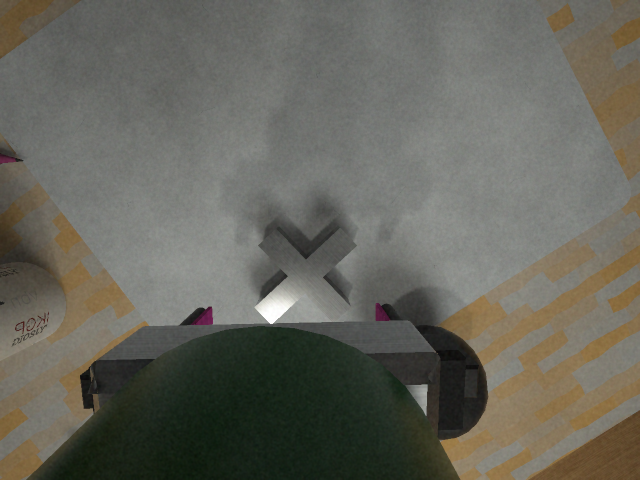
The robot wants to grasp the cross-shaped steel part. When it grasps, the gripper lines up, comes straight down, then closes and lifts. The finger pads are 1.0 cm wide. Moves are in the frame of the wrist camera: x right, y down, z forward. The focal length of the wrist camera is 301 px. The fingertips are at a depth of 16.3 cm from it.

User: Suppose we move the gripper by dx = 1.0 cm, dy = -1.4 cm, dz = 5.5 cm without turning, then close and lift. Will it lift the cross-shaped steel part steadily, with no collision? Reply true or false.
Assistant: true

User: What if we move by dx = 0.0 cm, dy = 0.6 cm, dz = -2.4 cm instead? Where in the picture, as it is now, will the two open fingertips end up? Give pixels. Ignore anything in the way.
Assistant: [194, 341] and [384, 337]

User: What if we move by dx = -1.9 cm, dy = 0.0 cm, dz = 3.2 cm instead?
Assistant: [201, 302] and [337, 299]

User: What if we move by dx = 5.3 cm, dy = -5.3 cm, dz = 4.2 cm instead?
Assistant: [312, 221] and [440, 219]

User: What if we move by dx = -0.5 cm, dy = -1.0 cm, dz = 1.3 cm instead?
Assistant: [212, 292] and [363, 290]
